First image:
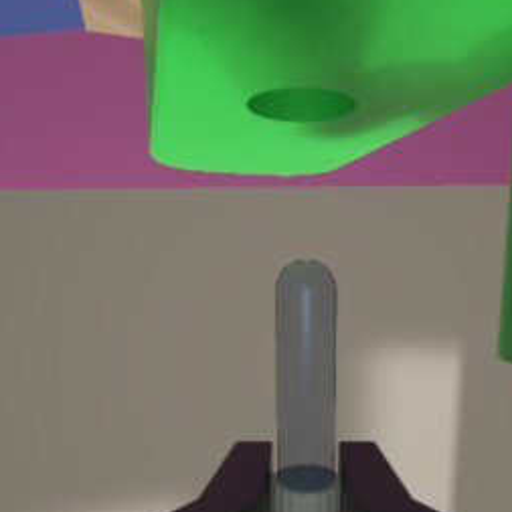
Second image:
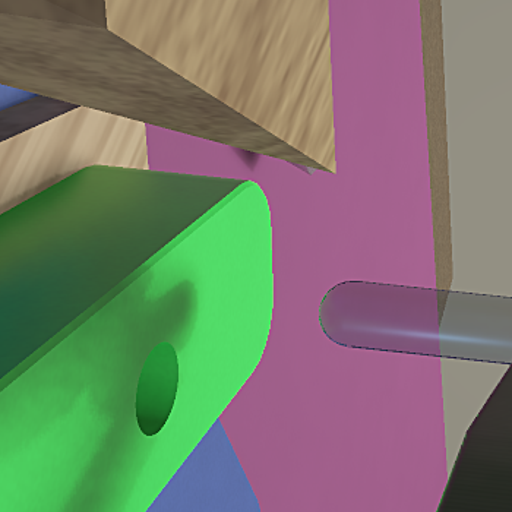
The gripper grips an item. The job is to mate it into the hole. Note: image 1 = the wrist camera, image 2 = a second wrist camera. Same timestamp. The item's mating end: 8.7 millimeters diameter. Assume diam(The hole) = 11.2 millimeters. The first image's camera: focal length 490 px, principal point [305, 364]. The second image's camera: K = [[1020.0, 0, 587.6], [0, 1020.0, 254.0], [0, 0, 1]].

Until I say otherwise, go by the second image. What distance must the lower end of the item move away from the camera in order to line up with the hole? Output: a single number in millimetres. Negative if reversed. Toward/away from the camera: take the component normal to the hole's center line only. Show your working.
The second image: tip at [320, 310], hole at [158, 388]
The first image: tip at [305, 259], hole at [301, 106]
Let g be the gap along the axis, d the offset away from the second image's camera, and s the offset downward in the second image
s ≈ -11.8 mm
In the second image it looks 17.7 mm out along the axis: 0.92 g + 0.39 d + 0.02 s = 17.7
In the first image it looks 0.6 mm across the axis (right is positive): -0.73 d - 0.68 s = 0.6
Solving: g = 15.2 mm, d = 10.2 mm
Answer: -10.2

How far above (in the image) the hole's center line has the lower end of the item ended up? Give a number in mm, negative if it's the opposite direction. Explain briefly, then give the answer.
Tip at [320, 310], hole at [158, 388]
Gap along the axis ≈ 15.2 mm
Pushed straight in, it lands at [206, 298]
Its miss has a component of 95.0 px up in the image
Scale that way ≈ 8.08 px/mm
Offset = 95.0 / 8.08 = 11.8 mm
Answer: 11.8
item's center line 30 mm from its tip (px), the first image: [305, 461]
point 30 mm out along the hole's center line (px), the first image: [301, 391]
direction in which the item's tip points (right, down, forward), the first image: [0.00, -0.98, -0.20]
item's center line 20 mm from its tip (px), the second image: [472, 326]
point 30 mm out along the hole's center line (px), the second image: [407, 415]
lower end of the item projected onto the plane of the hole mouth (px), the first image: [305, 143]

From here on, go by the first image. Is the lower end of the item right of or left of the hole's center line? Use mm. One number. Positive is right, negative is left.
0.5

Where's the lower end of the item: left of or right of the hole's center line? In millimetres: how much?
right, 0.5 mm
